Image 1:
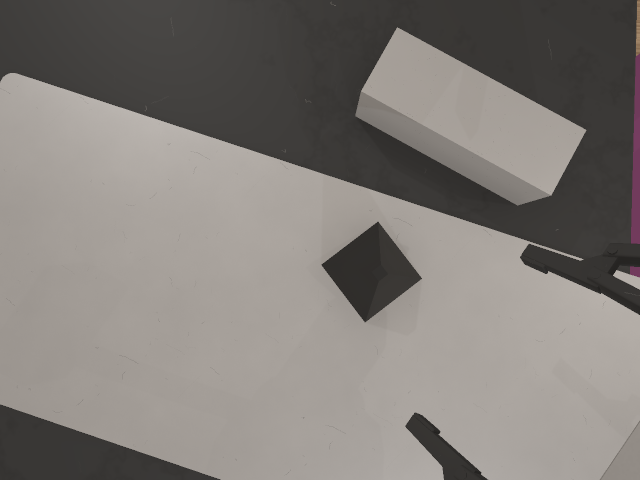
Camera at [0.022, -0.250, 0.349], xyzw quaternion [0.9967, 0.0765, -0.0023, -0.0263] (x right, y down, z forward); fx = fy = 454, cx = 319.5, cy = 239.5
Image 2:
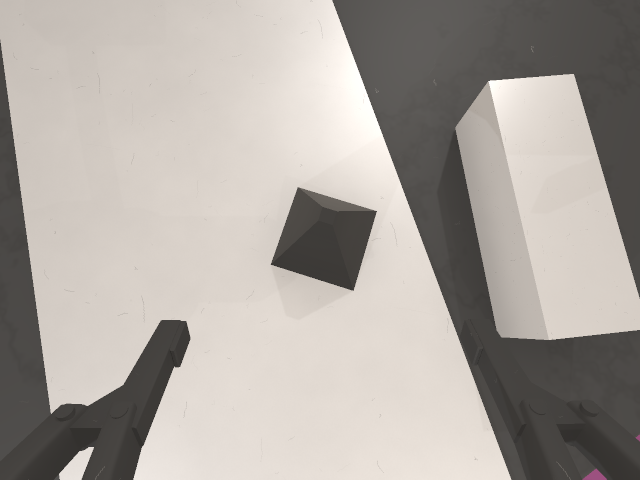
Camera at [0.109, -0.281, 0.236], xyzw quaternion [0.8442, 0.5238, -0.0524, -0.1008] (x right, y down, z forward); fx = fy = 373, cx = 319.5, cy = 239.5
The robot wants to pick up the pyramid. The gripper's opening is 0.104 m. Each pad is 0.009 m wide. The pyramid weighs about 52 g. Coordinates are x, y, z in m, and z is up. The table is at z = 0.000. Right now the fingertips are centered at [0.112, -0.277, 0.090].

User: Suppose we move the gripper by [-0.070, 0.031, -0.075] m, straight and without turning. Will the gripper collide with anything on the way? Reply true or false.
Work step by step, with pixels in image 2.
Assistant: Path of the gripper's tip: [326, 328] to [316, 201]
Height above the table: 0.090 m to 0.015 m
Nothing is in the way.
Answer: false

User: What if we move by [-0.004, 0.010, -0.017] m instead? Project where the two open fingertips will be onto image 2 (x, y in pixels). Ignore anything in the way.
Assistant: [219, 309] and [460, 308]

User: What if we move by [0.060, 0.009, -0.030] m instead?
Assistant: [284, 449] and [524, 446]
